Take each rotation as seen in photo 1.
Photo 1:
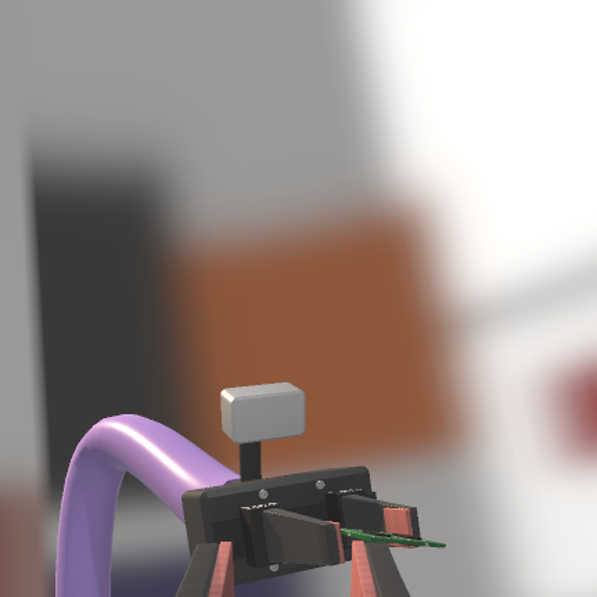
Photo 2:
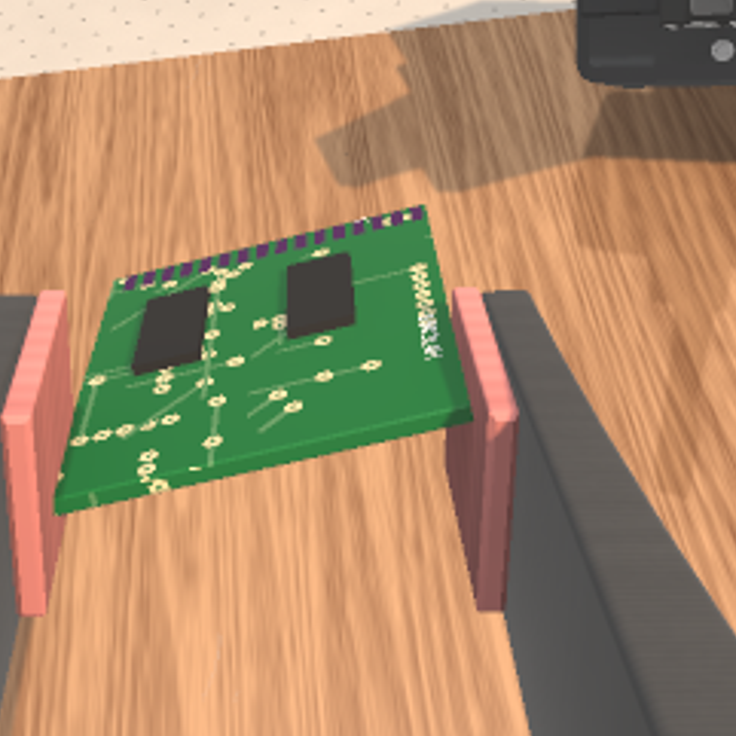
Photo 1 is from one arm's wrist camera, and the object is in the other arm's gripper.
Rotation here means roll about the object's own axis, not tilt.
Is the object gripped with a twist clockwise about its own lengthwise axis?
Yes

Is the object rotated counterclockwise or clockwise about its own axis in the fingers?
Clockwise
